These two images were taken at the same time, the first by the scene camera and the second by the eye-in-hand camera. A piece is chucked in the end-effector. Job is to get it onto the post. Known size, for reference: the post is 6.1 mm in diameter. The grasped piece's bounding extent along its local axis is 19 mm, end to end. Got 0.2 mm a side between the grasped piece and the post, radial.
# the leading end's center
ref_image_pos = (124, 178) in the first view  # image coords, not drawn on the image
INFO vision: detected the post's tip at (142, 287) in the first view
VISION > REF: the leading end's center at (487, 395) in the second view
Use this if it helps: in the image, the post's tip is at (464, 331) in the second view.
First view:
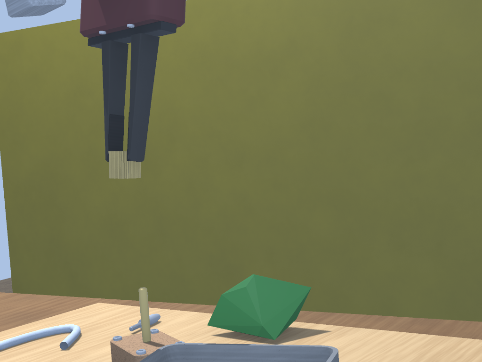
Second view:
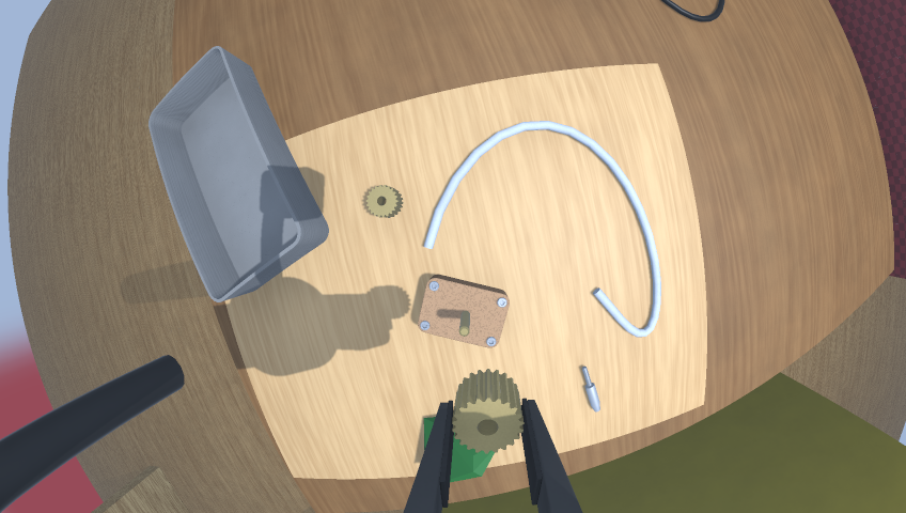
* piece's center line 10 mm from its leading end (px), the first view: (124, 163)
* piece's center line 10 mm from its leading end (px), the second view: (487, 411)
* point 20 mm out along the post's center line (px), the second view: (463, 343)
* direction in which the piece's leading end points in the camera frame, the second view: [0.10, -0.17, 0.98]
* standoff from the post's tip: 78 mm
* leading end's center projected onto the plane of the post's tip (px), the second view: (482, 330)
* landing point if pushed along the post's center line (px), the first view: (133, 286)

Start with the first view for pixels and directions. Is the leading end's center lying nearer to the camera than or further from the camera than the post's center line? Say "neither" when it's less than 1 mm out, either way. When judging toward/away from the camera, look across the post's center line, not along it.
further

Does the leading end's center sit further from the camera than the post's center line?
yes

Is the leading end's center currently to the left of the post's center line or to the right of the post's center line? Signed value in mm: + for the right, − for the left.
-6

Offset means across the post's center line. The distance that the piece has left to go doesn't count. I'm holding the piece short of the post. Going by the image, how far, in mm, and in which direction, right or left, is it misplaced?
6 mm, left

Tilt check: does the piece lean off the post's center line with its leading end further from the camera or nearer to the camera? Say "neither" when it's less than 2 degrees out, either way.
neither

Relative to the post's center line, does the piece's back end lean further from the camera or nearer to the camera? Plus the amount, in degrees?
further, 0.7 degrees

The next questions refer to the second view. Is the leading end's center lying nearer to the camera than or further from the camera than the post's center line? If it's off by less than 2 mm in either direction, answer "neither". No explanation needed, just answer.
neither
